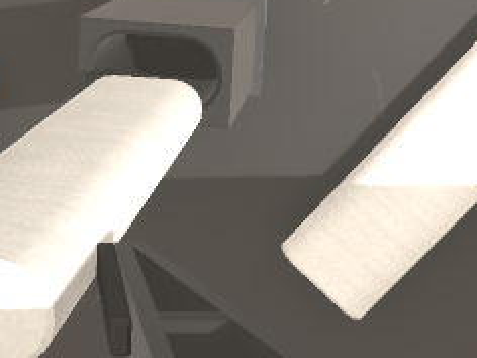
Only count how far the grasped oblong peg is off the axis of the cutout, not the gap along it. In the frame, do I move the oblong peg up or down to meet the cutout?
up
